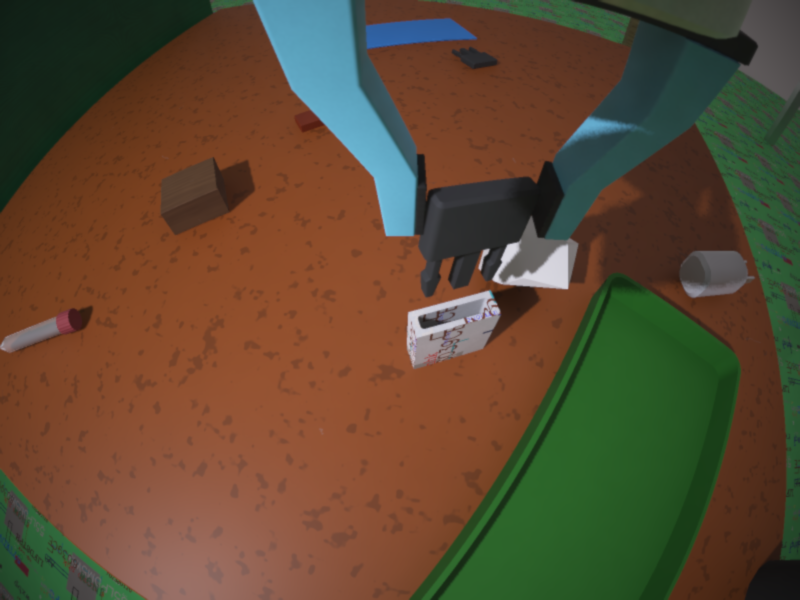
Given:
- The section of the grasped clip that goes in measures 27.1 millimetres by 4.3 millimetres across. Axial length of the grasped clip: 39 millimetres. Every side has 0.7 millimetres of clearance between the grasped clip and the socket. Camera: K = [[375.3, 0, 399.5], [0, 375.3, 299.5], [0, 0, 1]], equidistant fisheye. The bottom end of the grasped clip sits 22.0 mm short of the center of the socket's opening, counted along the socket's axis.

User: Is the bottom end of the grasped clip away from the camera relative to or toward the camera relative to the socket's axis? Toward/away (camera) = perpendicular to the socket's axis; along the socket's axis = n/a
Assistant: Toward
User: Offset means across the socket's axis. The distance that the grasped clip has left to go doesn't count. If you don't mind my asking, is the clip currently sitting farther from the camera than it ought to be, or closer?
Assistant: closer
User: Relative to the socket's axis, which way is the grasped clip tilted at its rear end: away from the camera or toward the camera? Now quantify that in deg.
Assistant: 7 degrees away
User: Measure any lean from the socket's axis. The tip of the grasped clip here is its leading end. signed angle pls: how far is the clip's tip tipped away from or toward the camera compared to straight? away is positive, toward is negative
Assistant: -7°
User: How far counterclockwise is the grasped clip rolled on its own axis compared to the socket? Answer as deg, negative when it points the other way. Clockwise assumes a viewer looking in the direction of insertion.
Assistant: +4
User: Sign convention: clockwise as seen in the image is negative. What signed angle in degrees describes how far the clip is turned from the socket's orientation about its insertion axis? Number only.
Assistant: 4
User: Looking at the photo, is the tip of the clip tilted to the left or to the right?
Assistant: To the left.
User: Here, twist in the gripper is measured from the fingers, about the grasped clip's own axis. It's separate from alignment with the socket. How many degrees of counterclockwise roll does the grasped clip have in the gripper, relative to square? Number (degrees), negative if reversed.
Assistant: +21
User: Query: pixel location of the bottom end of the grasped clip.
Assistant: (457, 283)
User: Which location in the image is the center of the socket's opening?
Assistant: (455, 313)
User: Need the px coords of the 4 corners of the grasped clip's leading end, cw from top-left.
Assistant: (420, 287), (486, 270), (492, 279), (425, 297)
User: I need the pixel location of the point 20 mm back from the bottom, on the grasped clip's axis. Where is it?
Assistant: (472, 240)
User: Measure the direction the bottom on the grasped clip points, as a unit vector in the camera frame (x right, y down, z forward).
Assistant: [-0.09, 0.56, 0.82]
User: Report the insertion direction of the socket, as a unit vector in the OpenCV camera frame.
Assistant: [0.00, 0.49, 0.87]
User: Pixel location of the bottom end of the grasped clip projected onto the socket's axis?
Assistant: (464, 281)
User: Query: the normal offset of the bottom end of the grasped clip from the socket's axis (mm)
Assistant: 2.3
